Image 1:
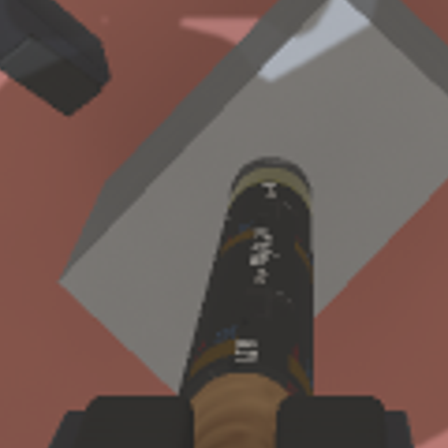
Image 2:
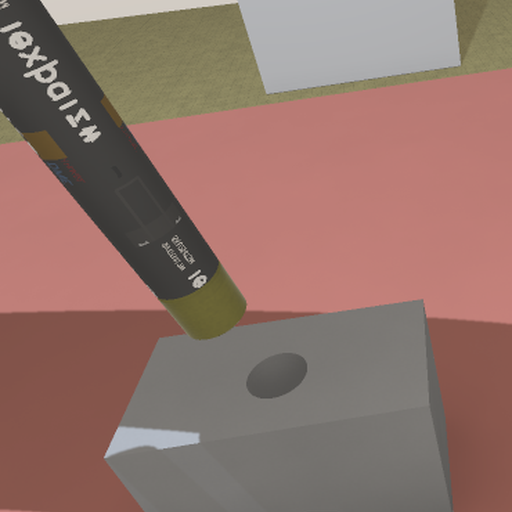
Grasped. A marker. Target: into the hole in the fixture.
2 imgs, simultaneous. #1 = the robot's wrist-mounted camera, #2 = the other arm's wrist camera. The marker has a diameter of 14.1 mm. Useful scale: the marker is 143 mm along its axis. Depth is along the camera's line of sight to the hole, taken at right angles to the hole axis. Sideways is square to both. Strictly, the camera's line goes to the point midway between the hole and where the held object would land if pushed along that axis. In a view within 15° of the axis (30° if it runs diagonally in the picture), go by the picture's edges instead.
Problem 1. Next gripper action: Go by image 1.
Swing the marker's back end 9° away from the camera, pivoting on its leading end. Shift the marker 7 mm away from the camera. Then slide it straight in.
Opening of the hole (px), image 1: (270, 197)
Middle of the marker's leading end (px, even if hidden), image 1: (270, 209)
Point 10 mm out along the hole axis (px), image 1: (268, 217)
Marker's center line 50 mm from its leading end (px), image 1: (261, 282)
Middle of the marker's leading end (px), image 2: (218, 318)
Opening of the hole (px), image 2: (277, 374)
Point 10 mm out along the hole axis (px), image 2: (265, 347)
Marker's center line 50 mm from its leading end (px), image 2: (79, 133)
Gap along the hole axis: 25 mm
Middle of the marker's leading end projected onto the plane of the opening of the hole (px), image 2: (252, 389)
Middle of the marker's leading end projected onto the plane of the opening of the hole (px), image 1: (276, 161)
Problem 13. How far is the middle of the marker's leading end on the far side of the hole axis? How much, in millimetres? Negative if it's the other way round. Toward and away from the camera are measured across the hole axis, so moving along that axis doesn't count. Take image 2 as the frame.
-1
